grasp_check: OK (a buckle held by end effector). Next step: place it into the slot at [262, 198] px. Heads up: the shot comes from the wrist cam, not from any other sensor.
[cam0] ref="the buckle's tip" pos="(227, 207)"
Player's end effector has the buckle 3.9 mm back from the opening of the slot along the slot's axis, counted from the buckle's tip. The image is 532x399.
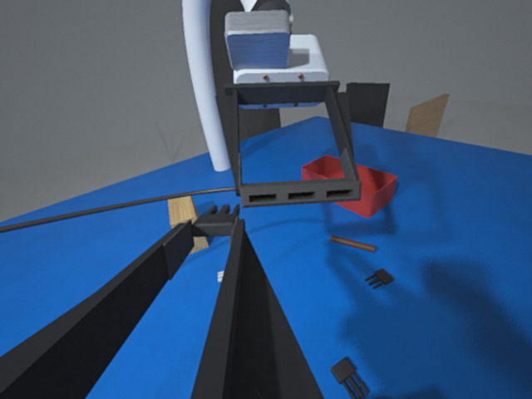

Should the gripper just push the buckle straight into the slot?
Not yet. Tilt the buckle's rear end 5.2° right and 6.3° toward the top of the picture, pivoting on its tip. Shift the buckle 24 mm right and 6 mm toward the top of the picture. Then guide it straight in.
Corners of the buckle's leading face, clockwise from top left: (214, 204), (239, 204), (240, 210), (214, 211)
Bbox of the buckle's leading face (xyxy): [214, 204, 240, 211]
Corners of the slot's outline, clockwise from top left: (248, 195), (276, 193), (277, 200), (249, 202)
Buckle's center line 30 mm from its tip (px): (216, 225)
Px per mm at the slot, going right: 1.4
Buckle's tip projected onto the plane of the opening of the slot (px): (227, 206)
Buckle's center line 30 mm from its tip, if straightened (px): (220, 219)
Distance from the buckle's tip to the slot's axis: 25 mm
